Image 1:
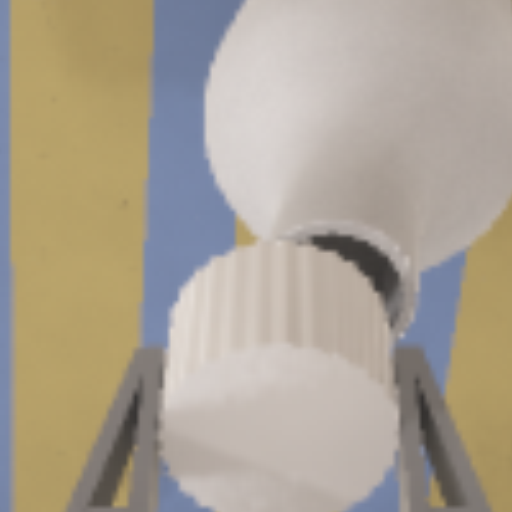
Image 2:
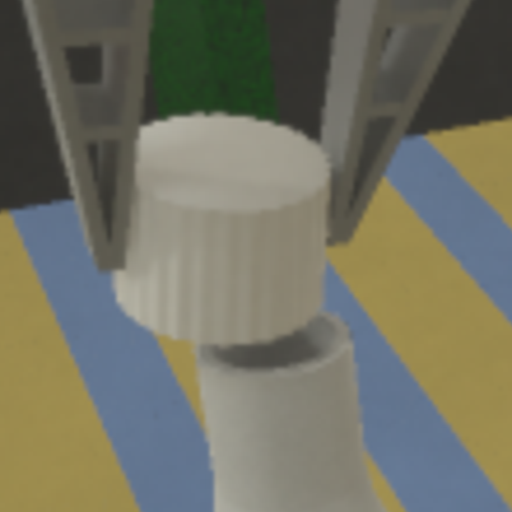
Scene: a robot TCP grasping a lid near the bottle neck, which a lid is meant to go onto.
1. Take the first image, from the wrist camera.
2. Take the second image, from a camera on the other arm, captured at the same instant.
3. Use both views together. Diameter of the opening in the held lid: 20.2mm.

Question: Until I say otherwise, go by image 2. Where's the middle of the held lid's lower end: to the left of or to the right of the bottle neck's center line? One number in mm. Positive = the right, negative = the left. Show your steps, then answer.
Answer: Leading end at (220, 291), bottle neck at (272, 338)
Gap along the axis ≈ 8.0 mm
Pushed straight on, it lands at (229, 351)
Its miss has a component of 45.1 px to the left
Scale that way ≈ 8.55 px/mm
Offset = 45.1 / 8.55 = 5.3 mm
Answer: -5.3
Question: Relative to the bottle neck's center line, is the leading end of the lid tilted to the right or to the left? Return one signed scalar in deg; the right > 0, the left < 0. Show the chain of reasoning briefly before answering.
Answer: Leading end at (220, 291)
10 mm back along its center line: (222, 216)
If it were straight, that would be at (208, 213)
The difference has a component of 13.8 px to the right
At about 8.97 px/mm, that's 13.8 / 8.97 = 1.5 mm
Its rear end leans asin(1.5 / 10) = 9° that way, so its leading end points to the left
Answer: -9
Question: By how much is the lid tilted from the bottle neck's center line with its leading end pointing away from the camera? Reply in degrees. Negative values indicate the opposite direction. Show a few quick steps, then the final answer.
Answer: If it were straight, the lid would be seen about 64° from end-on
It's seen about 59° from end-on
Its rear end leans 64 - 59 = 5° nearer to the camera, so its leading end points further from the camera
Answer: 5
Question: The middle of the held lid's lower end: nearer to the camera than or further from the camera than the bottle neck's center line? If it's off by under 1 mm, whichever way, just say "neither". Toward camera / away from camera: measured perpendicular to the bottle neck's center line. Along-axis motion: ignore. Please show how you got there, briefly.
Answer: Image 2: leading end at (220, 291), bottle neck at (272, 338)
Image 1: leading end at (279, 330), bottle neck at (336, 294)
Let g be the gap along the axis, d the offset away from image 2's camera, and s the offset to the right in image 2
s ≈ -5.3 mm
In image 2 it looks 6.2 mm out along the axis: 0.89 g + 0.46 d + 0.01 s = 6.2
In image 1 it looks 4.9 mm out along the axis: 0.49 g - 0.86 d + 0.12 s = 4.9
Solving: g = 8.0 mm, d = -1.9 mm
Answer: nearer
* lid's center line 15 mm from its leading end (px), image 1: (279, 424)
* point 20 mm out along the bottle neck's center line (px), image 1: (319, 390)
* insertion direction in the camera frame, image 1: [0.11, -0.38, 0.92]
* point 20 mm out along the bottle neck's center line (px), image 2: (252, 185)
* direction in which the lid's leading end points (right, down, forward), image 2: [-0.16, 0.82, 0.54]
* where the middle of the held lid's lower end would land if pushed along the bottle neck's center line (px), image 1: (288, 294)
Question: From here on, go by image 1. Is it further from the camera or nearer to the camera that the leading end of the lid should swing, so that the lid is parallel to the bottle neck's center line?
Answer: further
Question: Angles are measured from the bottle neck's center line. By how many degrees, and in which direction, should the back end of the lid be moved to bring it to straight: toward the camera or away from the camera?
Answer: 6°, toward the camera
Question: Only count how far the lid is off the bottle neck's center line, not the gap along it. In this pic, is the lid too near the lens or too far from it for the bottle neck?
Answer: Too far
